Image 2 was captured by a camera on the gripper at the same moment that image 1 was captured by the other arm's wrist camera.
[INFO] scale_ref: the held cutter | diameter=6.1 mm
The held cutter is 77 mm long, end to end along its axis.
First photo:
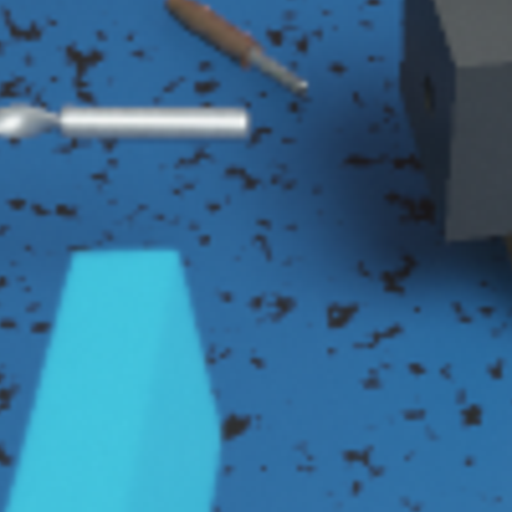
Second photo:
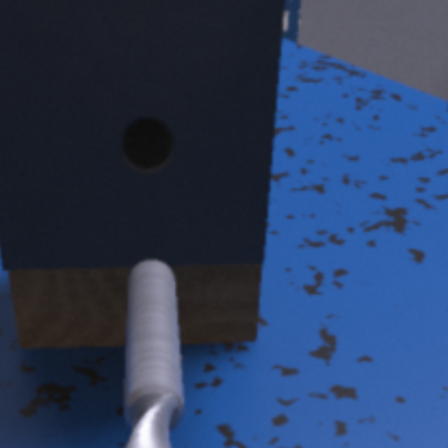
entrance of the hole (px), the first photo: [428, 94]
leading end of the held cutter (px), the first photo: [246, 124]
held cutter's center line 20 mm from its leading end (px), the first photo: [140, 123]
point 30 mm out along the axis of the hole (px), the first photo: [274, 111]
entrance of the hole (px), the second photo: [147, 145]
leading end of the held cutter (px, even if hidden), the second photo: [151, 281]
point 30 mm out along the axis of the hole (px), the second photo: [150, 241]
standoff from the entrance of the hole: 35.4 mm
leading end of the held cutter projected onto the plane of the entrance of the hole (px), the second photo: [147, 162]
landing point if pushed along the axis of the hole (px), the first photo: [427, 105]
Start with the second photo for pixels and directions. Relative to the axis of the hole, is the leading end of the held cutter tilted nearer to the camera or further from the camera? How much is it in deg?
9 deg further
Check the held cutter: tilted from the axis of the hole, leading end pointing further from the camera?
yes
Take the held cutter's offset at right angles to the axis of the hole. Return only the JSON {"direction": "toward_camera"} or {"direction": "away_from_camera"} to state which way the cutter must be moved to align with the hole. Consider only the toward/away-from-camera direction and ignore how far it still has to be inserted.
{"direction": "toward_camera"}
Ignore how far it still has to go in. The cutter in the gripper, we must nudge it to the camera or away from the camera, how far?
To the camera, 2.7 mm.
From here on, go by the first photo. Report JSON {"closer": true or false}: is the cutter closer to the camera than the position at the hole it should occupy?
{"closer": false}
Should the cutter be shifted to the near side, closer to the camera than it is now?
Yes
